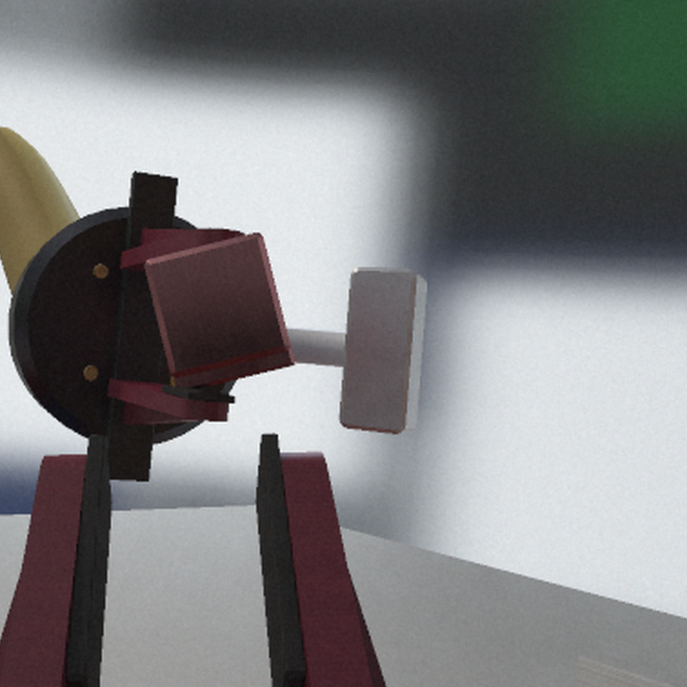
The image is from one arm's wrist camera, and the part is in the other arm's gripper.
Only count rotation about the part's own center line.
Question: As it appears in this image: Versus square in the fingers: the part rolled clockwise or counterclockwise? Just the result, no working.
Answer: counterclockwise
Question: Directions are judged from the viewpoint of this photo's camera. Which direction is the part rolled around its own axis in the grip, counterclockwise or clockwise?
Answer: counterclockwise
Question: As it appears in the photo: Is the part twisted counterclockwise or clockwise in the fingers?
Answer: counterclockwise
